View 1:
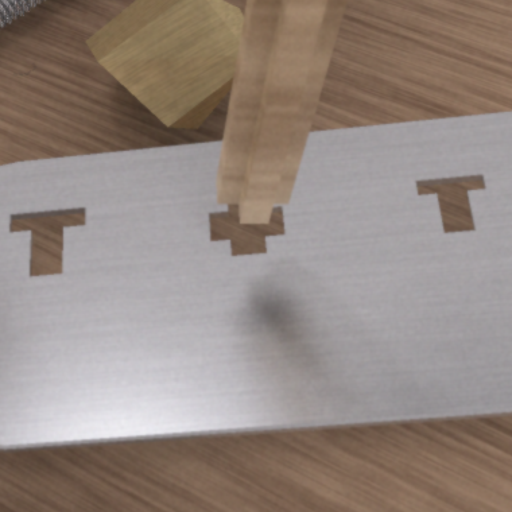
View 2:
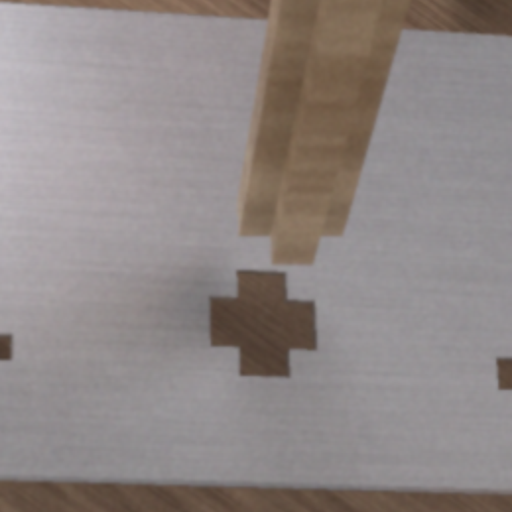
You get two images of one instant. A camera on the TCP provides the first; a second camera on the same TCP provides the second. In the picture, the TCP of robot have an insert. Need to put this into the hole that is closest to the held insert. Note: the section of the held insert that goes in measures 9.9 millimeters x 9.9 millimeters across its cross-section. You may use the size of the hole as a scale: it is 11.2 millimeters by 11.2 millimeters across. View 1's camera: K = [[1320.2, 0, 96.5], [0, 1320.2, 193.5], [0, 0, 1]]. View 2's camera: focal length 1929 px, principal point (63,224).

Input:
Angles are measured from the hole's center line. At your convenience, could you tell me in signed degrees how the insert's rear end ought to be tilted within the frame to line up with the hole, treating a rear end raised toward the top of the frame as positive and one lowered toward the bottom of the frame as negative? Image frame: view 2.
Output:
-9°

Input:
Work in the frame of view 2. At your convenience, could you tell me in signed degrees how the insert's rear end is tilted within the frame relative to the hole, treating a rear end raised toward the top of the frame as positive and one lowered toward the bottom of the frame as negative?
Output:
+9°

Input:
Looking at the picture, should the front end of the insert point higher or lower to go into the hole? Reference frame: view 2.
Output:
higher

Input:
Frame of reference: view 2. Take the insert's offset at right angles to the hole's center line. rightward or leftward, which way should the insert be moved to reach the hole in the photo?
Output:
rightward

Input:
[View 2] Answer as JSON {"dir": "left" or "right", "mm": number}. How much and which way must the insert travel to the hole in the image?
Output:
{"dir": "right", "mm": 1.5}

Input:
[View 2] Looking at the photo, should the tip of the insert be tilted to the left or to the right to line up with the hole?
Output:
To the left.

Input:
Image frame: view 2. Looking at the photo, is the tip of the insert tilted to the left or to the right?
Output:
To the right.

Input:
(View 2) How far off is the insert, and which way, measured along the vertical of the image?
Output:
5.9 mm toward the top

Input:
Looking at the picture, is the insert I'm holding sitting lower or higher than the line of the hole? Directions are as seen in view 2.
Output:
higher

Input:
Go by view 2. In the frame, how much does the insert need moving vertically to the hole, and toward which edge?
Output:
5.9 mm, toward the bottom edge
